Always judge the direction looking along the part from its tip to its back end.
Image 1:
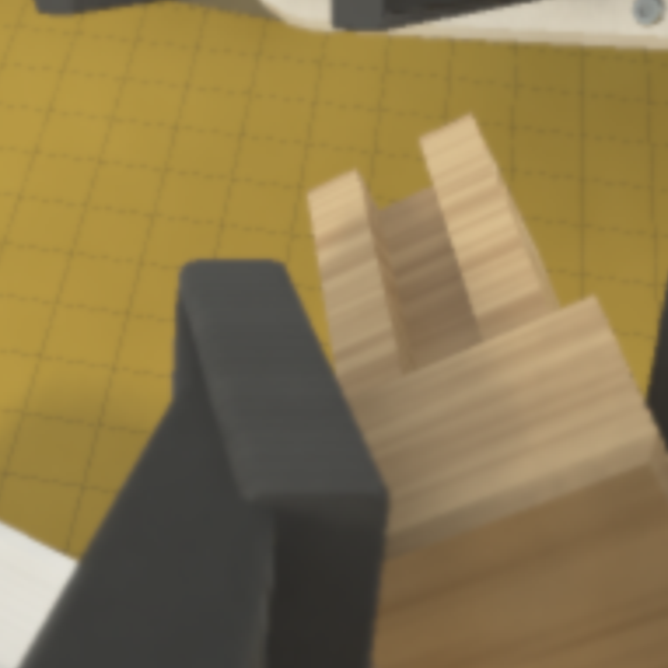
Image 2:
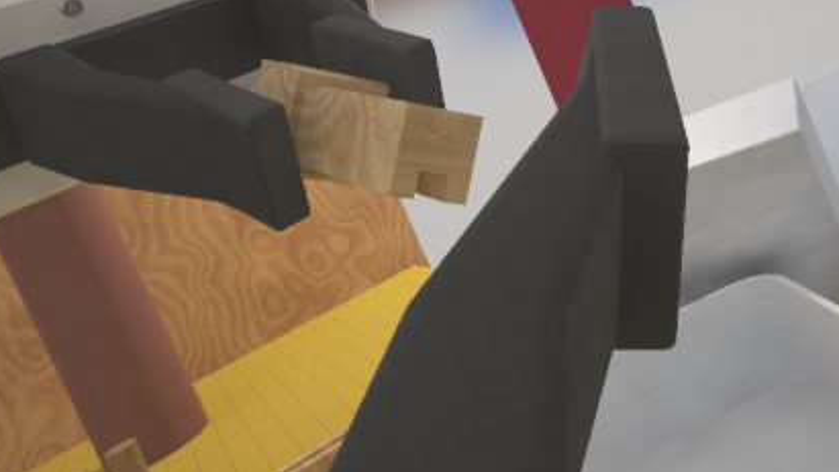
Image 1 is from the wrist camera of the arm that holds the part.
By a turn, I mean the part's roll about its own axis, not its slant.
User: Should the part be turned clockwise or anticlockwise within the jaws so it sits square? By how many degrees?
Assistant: anticlockwise, 31.5°
